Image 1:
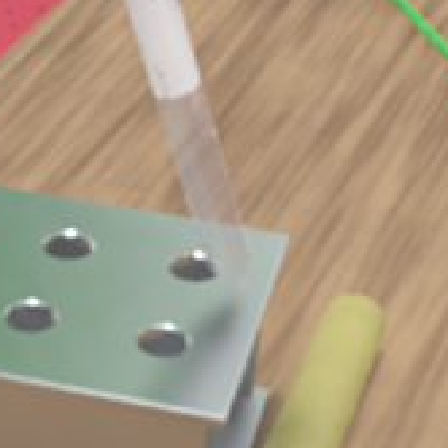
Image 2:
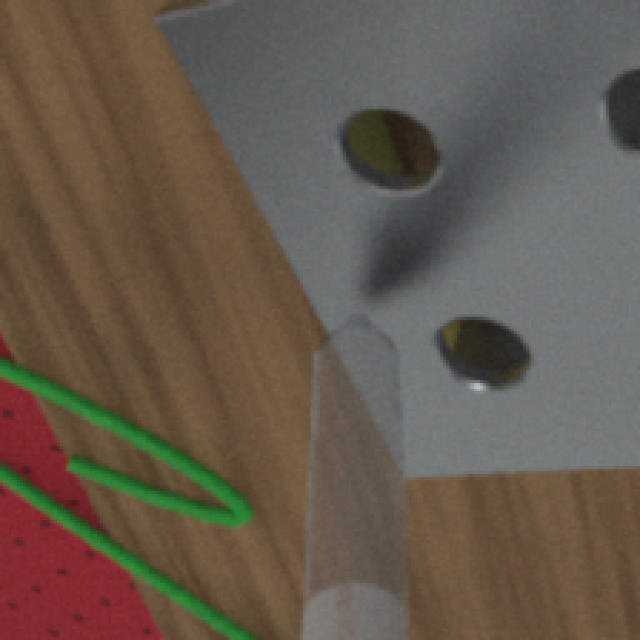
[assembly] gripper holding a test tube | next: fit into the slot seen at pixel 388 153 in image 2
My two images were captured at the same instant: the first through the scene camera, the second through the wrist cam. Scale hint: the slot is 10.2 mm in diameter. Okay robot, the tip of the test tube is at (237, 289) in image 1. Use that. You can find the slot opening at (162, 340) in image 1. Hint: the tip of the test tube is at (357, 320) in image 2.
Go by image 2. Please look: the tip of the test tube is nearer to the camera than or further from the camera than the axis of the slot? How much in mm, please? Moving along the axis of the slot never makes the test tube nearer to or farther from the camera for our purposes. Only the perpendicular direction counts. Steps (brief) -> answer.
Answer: Image 2: leading end at (357, 320), slot at (388, 153)
Image 1: leading end at (237, 289), slot at (162, 340)
Let g be the gap along the axis, d the offset away from image 2's camera, and s the offset to the right in image 2
s ≈ 4.1 mm
In image 2 it looks 17.9 mm out along the axis: 0.65 g + 0.76 d - 0.01 s = 17.9
In image 1 it looks 14.6 mm across the axis (right is positive): 0.78 d - 0.62 s = 14.6
Solving: g = 1.9 mm, d = 22.0 mm
Answer: 22.0 mm further
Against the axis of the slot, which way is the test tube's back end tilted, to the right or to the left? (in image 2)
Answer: Right
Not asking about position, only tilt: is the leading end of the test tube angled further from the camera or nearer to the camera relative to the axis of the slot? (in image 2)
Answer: Further
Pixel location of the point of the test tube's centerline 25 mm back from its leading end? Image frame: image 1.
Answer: (206, 185)
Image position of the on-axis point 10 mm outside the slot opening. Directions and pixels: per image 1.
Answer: (166, 298)
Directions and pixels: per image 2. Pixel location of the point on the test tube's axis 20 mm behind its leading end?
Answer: (356, 432)
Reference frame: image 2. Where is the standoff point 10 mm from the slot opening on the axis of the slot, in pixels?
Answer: (359, 215)
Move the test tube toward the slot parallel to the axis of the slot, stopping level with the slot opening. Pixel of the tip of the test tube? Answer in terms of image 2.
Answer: (363, 308)
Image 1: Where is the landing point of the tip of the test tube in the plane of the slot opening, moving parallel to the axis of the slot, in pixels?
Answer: (237, 297)
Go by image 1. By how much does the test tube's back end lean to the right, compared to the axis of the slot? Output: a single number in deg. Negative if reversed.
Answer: -19
